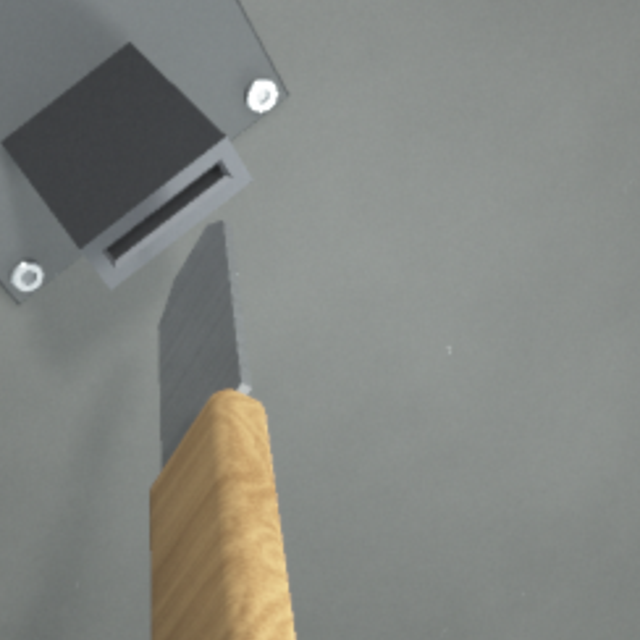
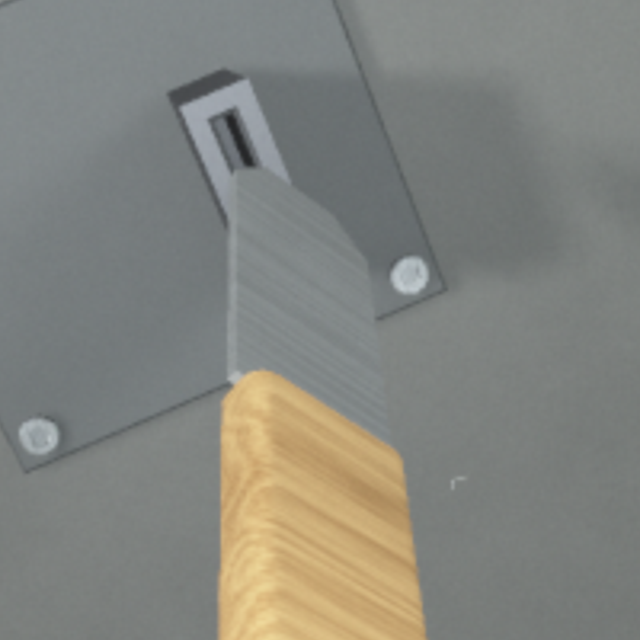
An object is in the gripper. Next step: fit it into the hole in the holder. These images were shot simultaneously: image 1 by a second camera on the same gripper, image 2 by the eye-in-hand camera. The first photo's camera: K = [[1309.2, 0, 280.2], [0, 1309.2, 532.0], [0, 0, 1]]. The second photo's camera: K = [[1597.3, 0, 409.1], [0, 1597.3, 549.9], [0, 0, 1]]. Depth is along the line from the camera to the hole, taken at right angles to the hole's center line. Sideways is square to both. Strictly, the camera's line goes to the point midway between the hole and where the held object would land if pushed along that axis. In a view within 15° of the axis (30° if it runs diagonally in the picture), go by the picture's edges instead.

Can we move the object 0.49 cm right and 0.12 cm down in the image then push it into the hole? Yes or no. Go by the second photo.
No. That move goes the wrong way. Swing the object's tail end 5° right and 21° up in the image, pivoting on its leading end. Twist it 31° clockwise, as seen from its tail end. Shift the object 0.49 cm left and 0.12 cm down in the image. Then push it straight in.
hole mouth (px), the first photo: [167, 214]
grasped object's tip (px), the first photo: [192, 253]
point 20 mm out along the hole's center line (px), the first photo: [217, 271]
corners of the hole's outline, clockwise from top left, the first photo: [108, 251], [219, 165], [227, 178], [117, 263]
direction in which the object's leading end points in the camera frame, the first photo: [-0.08, -0.63, 0.77]
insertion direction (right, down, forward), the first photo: [-0.44, -0.61, 0.66]
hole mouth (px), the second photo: [258, 198]
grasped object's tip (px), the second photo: [298, 193]
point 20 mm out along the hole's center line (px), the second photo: [273, 214]
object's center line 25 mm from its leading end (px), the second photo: [304, 286]
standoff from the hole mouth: 0.59 cm
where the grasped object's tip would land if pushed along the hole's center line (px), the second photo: [293, 188]
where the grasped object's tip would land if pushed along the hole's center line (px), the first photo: [178, 237]
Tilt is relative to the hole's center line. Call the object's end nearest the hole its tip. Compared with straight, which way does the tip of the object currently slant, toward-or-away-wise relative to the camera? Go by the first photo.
Away from the camera
